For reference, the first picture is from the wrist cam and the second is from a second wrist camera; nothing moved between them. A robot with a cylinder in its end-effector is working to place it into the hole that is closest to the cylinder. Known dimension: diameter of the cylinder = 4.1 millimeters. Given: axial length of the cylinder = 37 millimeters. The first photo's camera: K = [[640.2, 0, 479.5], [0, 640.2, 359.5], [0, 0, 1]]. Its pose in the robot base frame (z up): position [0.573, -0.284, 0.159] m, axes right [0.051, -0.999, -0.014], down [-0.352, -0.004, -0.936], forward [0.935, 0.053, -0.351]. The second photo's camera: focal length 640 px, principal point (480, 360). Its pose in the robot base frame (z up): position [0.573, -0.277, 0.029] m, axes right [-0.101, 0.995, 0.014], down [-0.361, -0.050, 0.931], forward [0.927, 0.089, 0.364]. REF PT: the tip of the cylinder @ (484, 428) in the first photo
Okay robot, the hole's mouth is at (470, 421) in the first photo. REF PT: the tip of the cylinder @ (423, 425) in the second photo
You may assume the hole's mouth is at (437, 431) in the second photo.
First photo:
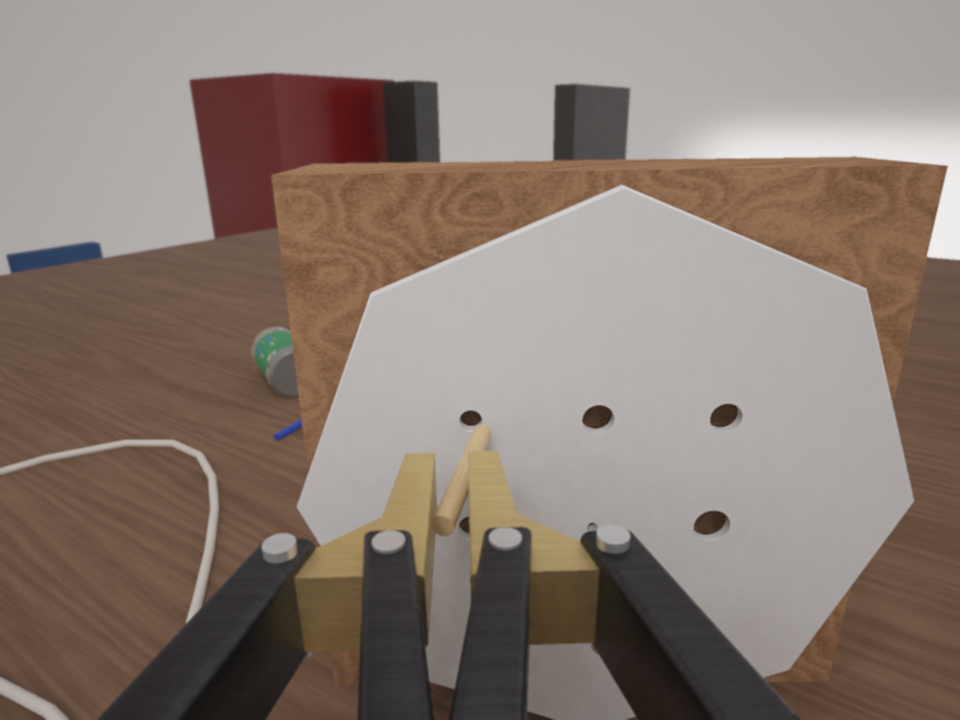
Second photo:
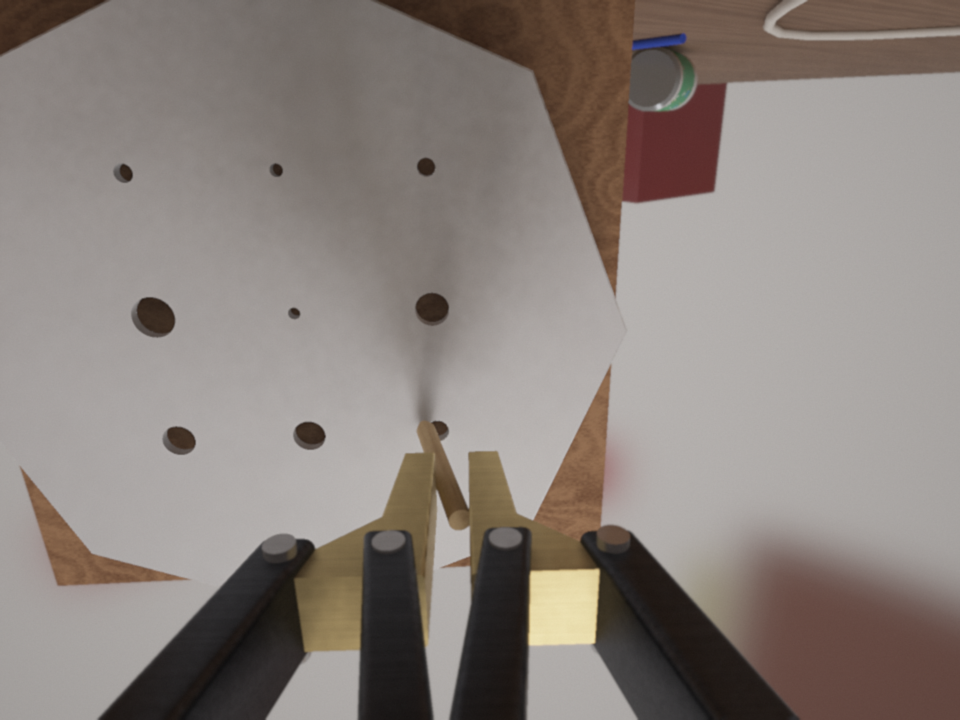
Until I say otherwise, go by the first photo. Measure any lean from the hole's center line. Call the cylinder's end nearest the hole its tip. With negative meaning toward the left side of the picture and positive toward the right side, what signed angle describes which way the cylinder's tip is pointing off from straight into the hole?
+11°
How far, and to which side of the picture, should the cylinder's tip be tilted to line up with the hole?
11° to the left
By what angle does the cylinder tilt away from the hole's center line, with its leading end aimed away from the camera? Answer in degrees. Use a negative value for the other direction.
-1
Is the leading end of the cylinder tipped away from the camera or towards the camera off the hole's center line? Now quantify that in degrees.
towards, 1 degree
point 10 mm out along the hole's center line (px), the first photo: (469, 442)
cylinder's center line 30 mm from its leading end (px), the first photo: (451, 504)
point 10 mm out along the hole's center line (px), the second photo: (437, 453)
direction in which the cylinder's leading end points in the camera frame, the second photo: [-0.25, -0.35, 0.91]
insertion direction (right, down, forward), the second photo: [-0.05, -0.36, 0.93]
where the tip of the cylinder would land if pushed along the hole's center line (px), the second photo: (423, 424)
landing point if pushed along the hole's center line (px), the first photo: (484, 428)
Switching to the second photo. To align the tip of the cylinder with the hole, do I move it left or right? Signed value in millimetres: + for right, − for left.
3.0
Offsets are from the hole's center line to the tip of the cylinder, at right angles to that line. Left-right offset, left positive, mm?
3.0 mm
